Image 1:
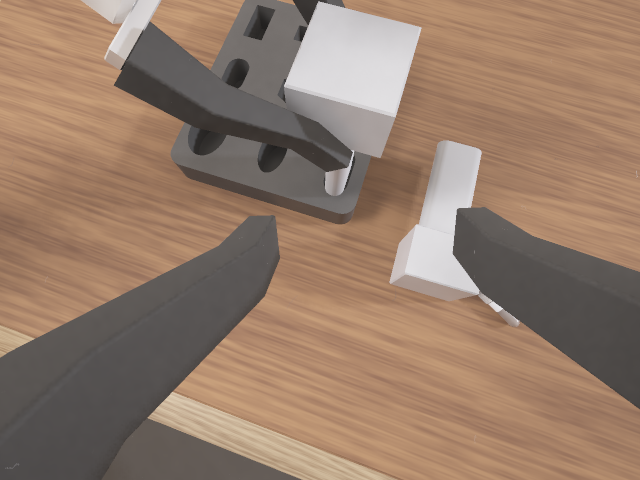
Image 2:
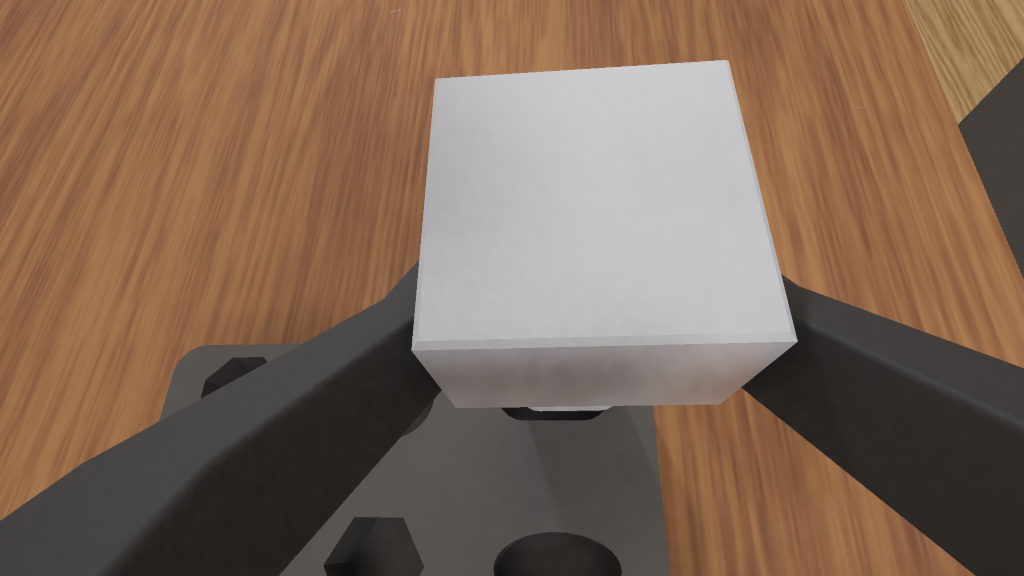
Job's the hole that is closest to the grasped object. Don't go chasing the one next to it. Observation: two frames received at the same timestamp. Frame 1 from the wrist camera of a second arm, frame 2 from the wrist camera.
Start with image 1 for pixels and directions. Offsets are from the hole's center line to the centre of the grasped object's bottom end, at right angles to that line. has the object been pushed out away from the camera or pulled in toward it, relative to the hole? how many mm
pulled in toward the camera, 6.0 mm
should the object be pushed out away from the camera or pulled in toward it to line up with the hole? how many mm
pushed out away from the camera, 6.0 mm
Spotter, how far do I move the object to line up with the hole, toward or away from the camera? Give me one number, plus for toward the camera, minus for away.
-6.0 mm
